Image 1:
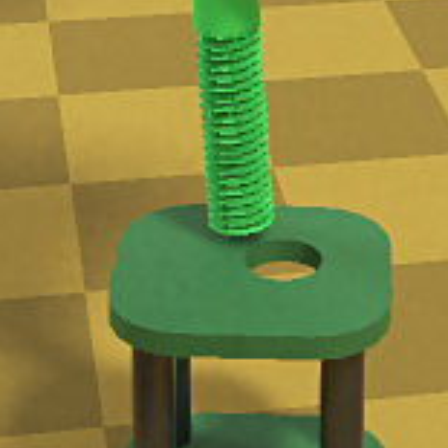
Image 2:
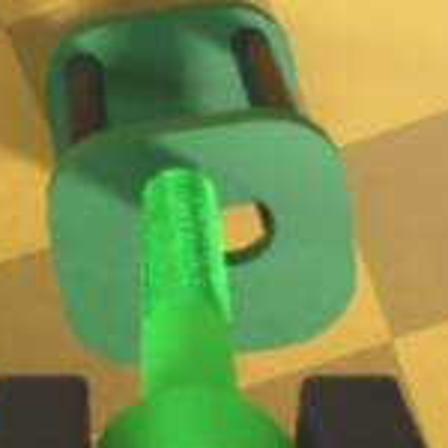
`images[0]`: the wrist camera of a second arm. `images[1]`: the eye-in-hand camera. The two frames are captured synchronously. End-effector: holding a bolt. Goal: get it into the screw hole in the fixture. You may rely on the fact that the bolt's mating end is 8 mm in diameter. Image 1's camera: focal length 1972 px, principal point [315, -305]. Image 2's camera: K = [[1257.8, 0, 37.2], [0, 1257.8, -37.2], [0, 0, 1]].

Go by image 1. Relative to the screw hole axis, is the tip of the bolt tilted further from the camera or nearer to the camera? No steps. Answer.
nearer
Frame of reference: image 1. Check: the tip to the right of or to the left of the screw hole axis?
left
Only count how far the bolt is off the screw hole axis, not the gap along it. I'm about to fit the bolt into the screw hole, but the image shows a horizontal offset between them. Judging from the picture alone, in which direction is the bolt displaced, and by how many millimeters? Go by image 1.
Left, 5.0 mm.
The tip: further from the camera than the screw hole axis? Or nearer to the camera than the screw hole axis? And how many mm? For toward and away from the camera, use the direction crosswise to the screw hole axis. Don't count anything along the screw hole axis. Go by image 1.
5.9 mm further
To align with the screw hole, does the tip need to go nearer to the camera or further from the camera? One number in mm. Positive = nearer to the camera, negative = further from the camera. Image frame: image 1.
+5.9
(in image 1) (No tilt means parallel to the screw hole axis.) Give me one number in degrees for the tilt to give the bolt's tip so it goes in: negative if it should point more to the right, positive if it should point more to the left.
+4°
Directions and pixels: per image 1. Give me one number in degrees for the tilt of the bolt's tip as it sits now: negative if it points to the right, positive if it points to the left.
-4°
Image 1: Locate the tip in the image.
[241, 222]
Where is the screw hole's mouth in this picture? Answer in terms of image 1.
[283, 259]
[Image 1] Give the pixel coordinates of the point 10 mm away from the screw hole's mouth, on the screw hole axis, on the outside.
[283, 181]
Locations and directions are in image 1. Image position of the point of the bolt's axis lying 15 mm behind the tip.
[232, 103]
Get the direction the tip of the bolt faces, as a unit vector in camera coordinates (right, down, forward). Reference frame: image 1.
[0.06, 0.98, 0.16]
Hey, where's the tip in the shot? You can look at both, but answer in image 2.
[179, 200]
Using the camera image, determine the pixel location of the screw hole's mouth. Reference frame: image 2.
[233, 230]
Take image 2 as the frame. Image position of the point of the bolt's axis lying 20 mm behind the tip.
[185, 307]
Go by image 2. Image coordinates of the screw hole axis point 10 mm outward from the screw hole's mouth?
[248, 286]
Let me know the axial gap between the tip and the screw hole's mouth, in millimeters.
1.6
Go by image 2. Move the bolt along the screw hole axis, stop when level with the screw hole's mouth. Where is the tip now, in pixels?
[177, 192]
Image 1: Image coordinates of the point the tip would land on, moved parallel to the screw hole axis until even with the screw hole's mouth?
[241, 234]
